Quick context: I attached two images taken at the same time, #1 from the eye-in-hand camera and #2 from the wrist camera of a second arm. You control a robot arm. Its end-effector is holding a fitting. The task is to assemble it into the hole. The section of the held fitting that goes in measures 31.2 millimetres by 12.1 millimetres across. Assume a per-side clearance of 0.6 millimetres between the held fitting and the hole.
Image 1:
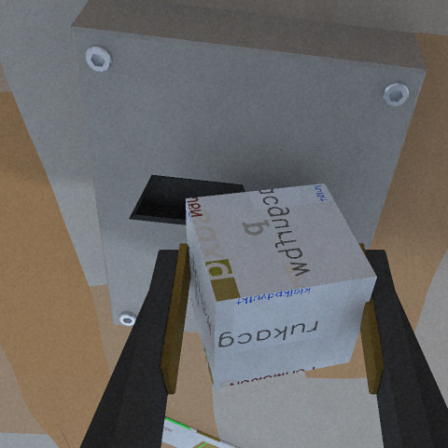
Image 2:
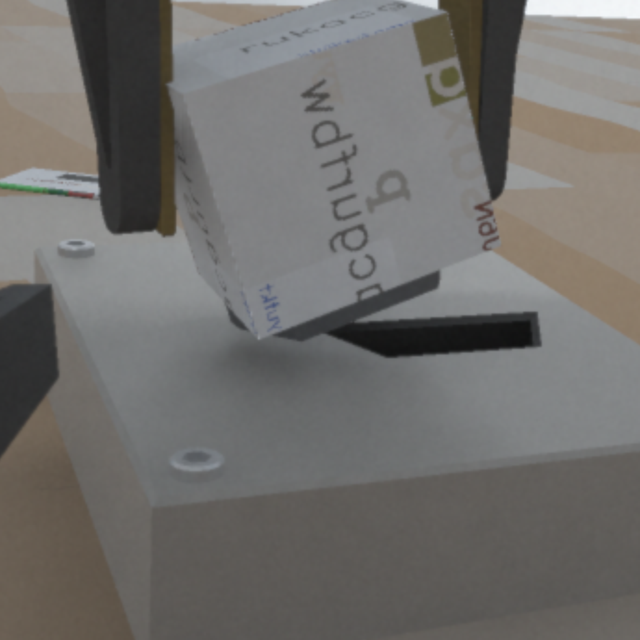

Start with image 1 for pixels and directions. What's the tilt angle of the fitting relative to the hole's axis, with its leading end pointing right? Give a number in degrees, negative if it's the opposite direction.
-18.3
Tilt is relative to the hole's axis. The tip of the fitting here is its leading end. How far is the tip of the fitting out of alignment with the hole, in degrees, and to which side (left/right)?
18.3 degrees, left
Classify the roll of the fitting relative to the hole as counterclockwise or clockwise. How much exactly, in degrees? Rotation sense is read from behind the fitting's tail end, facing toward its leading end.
1.2° counterclockwise
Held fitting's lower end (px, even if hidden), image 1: (246, 222)
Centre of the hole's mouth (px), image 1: (196, 203)
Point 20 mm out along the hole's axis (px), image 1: (186, 257)
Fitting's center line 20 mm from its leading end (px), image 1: (268, 278)
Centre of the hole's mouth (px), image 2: (445, 334)
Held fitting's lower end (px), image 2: (356, 302)
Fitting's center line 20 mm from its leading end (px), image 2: (317, 163)
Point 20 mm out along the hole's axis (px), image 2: (455, 194)
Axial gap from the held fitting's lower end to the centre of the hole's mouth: 0.6 cm
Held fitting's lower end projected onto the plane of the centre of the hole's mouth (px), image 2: (354, 341)
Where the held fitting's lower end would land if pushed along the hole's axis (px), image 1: (248, 208)
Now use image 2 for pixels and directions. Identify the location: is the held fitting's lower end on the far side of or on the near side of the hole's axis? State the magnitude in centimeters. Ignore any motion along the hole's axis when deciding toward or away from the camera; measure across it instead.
0.5 cm to the near side
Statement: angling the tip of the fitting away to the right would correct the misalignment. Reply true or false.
false
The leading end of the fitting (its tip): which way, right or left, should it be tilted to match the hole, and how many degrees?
Left, 17.0°
